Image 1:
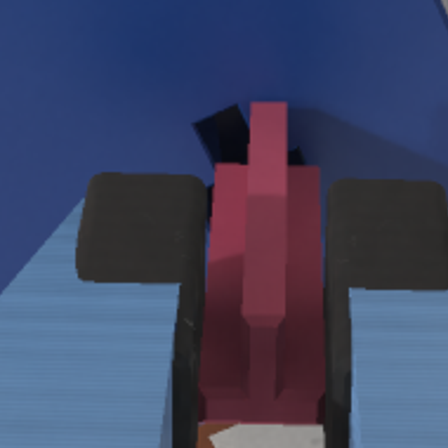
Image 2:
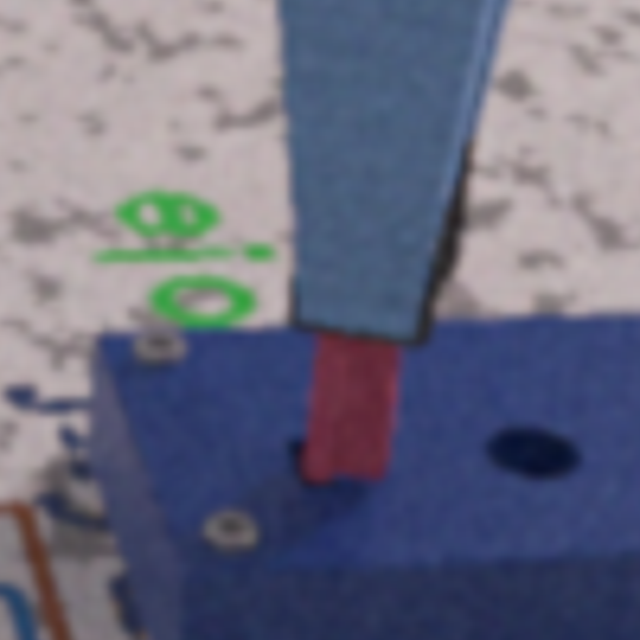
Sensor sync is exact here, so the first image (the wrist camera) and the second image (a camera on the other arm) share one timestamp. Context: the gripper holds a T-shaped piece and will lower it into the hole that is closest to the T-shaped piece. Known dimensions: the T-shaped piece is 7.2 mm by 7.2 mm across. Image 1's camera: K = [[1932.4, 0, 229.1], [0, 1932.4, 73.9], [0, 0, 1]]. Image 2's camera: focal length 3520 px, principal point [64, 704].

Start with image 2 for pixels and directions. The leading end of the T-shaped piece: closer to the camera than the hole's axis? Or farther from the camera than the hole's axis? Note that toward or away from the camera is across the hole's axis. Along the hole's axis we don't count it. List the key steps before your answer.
Image 2: tip at [347, 470], hole at [335, 461]
Image 1: tip at [267, 146], hole at [240, 163]
Let g be the gap along the axis, d the offset away from image 2's camera, and s the offset to the right in image 2
s ≈ 1.2 mm
In image 2 it looks -0.7 mm out along the axis: 0.84 g + 0.54 d = -0.7
In image 1 it looks 2.1 mm across the axis (right is positive): -1.0 d + 0.01 s = 2.1
Solving: g = 0.5 mm, d = -2.1 mm
=> closer
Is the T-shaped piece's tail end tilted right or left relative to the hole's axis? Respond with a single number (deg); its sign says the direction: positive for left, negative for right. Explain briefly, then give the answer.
Tip at [347, 470]
10 mm back along its center line: [357, 375]
If it were straight, that would be at [360, 380]
The difference has a component of 2.9 px left
At about 10.85 px/mm, that's 2.9 / 10.85 = 0.3 mm
Its tail end leans asin(0.3 / 10) = 2° that way, so its tip points right
=> 2
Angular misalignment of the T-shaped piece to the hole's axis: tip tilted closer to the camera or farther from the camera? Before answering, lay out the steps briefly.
Tip at [347, 470]
10 mm back along its center line: [357, 375]
If it were straight, that would be at [360, 380]
The difference has a component of 4.6 px farther from the camera
At about 5.65 px/mm, that's 4.6 / 5.65 = 0.8 mm
Its tail end leans asin(0.8 / 10) = 5° that way, so its tip points closer to the camera
=> closer
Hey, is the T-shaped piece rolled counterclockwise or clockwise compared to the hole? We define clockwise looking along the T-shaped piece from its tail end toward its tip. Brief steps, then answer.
Across its tip, its midline runs from [315, 465] to [380, 476]
Matched to the hole, that would run from [315, 472] to [379, 469]
So it's rolled about 25° clockwise
=> clockwise
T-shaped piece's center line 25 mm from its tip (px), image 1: [263, 333]
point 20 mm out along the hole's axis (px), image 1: [258, 298]
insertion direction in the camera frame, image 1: [-0.05, -0.37, 0.93]
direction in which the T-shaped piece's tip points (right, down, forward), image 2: [-0.05, 0.84, 0.53]
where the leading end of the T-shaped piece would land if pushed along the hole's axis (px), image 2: [347, 475]
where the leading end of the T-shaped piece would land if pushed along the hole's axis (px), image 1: [267, 143]
